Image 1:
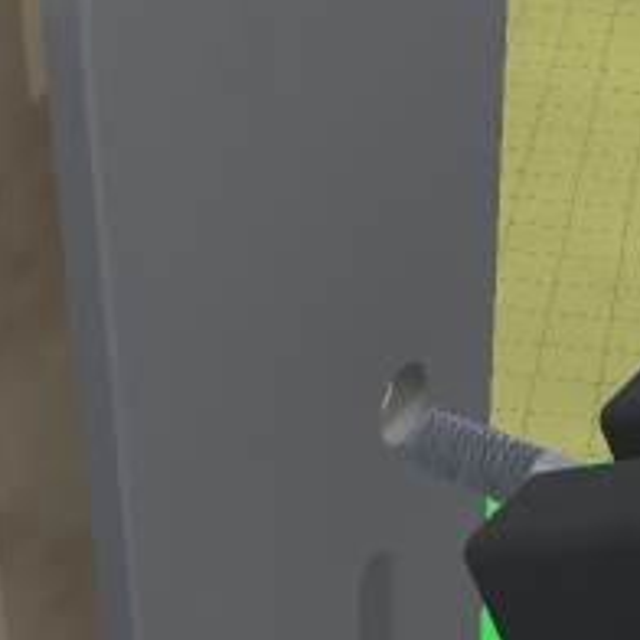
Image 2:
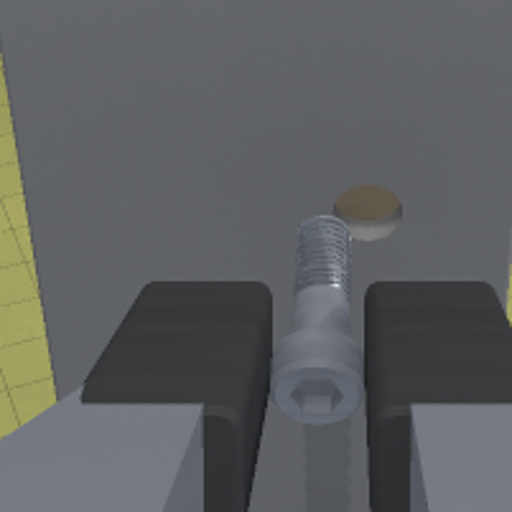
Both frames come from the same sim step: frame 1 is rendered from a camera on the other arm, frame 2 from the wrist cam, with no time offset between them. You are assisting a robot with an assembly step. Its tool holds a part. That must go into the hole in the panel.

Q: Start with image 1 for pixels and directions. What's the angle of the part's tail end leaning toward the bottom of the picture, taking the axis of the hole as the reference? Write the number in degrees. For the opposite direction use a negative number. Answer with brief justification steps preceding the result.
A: Tip at [425, 436]
10 mm back along its center line: [544, 484]
If it were straight, that would be at [545, 479]
The difference has a component of 5.7 px toward the bottom of the picture
At about 14.2 px/mm, that's 5.7 / 14.2 = 0.4 mm
Its tail end leans asin(0.4 / 10) = 2° that way, so its tip points toward the top of the picture
So: +2
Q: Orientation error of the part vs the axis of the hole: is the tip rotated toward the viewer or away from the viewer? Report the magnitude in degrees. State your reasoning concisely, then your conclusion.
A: If it were straight, the part would be seen about 64° from end-on
It's seen about 65° from end-on
Its tail end leans 65 - 64 = 1° away from the viewer, so its tip points toward the viewer
So: Toward, 1°
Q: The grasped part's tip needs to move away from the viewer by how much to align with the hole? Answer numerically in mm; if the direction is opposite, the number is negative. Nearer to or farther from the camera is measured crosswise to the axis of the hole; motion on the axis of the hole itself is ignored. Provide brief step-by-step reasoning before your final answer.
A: Image 1: tip at [425, 436], hole at [404, 404]
Image 2: tip at [324, 234], hole at [367, 212]
Let g be the gap along the axis, d the offset away from image 1's camera, and s the offset downward in image 1
s ≈ 1.8 mm
In image 1 it looks 2.2 mm out along the axis: 0.9 g + 0.45 d = 2.2
In image 2 it looks -4.0 mm across the axis (right is positive): 0.78 d - 0.62 s = -4.0
Solving: g = 4.3 mm, d = -3.7 mm
So: +3.7
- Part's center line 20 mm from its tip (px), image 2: [316, 392]
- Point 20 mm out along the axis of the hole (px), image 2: [370, 357]
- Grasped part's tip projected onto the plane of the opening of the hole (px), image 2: [324, 205]
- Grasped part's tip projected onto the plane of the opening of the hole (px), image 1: [375, 419]
